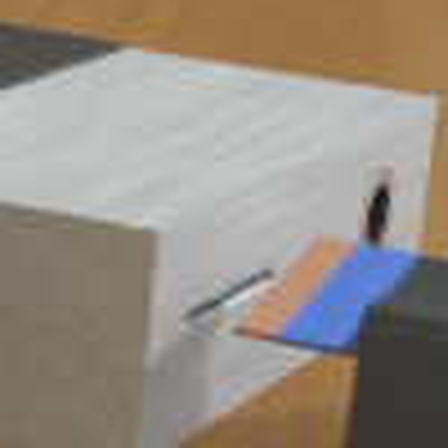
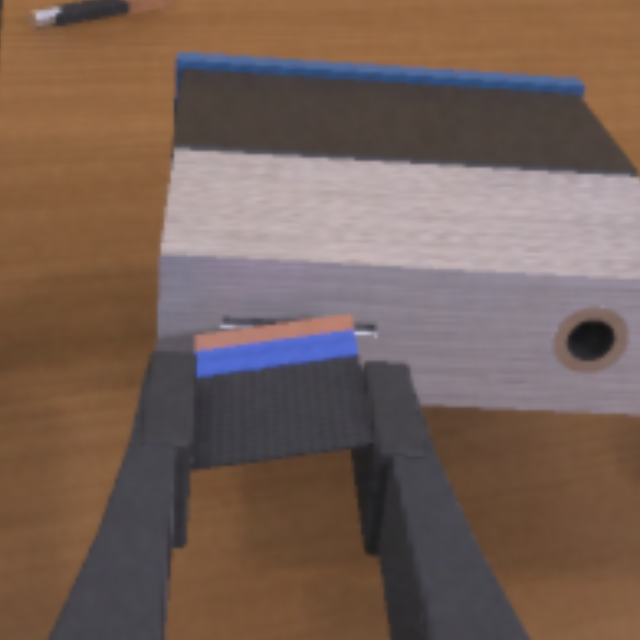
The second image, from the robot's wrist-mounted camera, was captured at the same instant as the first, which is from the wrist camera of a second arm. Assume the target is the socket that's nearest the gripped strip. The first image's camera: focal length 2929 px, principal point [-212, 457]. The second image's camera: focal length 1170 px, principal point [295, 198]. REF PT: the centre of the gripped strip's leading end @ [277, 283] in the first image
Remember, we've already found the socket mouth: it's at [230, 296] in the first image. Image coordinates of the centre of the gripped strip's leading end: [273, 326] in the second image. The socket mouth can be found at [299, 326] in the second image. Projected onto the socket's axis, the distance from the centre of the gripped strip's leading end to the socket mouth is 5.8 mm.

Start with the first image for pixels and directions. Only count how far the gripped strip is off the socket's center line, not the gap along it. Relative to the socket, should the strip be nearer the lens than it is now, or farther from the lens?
Farther
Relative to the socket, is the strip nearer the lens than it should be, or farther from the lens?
Nearer
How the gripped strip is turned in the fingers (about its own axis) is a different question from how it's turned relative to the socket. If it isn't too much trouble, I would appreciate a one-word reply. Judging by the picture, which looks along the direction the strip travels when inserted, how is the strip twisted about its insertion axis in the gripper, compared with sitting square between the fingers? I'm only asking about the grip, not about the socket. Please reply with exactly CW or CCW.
CCW
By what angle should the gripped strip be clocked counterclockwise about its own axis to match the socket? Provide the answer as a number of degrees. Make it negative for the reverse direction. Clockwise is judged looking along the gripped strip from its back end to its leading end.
-12
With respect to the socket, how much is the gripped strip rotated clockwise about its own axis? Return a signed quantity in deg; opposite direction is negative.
-12
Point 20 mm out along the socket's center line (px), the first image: [435, 337]
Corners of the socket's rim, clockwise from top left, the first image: [187, 314], [272, 267], [271, 279], [185, 327]
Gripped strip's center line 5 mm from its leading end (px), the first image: [329, 293]
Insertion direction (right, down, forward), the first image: [-0.86, -0.21, 0.46]
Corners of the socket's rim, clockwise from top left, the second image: [222, 318], [376, 325], [375, 333], [221, 326]
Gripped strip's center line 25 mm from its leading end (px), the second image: [280, 439]
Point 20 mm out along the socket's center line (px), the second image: [306, 409]
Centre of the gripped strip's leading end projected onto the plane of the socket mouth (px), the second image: [272, 305]
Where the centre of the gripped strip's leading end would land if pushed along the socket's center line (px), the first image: [218, 272]
